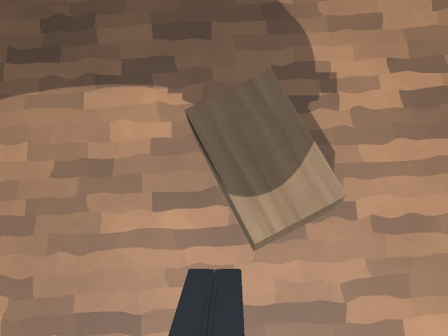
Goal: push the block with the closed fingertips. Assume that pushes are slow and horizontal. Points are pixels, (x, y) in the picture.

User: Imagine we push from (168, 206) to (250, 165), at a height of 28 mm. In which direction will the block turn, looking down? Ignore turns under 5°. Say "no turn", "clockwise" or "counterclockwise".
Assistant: no turn
